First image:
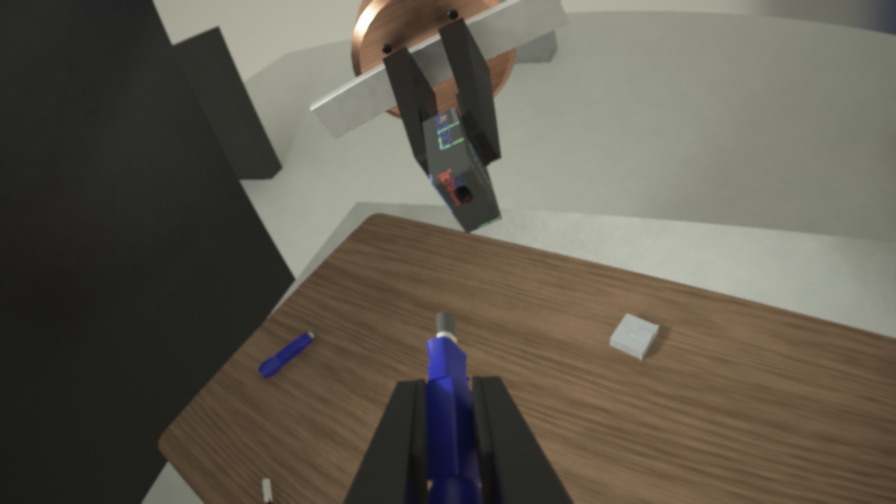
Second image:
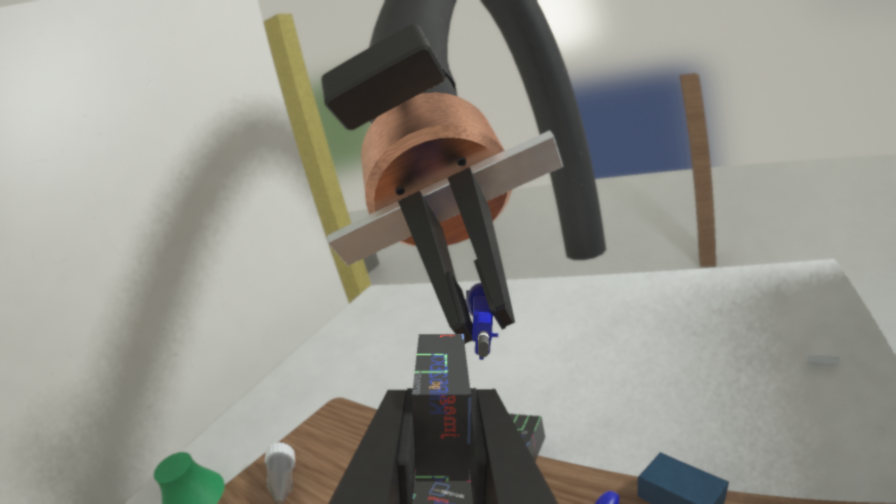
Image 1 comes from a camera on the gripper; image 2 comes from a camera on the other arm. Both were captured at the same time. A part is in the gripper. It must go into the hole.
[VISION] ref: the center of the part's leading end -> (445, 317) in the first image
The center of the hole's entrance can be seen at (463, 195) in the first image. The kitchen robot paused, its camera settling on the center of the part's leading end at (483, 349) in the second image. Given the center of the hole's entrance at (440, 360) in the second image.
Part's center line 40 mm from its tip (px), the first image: (453, 466)
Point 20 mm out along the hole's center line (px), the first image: (474, 245)
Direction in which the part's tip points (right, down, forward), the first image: [-0.05, -0.75, 0.66]
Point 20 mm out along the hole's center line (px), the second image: (440, 332)
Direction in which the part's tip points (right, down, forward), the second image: [-0.06, 0.21, -0.98]
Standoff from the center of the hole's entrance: 30 mm
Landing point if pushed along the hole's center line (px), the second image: (492, 392)
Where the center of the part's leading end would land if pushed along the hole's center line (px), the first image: (435, 237)

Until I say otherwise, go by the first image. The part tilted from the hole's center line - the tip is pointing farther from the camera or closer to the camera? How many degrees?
Closer, 1 degree

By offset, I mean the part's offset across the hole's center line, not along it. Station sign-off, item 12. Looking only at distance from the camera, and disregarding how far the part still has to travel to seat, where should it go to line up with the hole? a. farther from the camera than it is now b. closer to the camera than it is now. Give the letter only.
b

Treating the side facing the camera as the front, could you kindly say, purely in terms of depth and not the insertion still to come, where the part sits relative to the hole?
Behind it

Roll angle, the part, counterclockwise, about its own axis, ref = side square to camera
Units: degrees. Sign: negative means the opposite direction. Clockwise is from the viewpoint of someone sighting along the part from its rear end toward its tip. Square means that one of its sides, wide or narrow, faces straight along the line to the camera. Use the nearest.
27

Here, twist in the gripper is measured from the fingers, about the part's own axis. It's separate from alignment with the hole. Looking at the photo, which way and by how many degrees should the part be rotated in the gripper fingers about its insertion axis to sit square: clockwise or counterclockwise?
clockwise, 27°
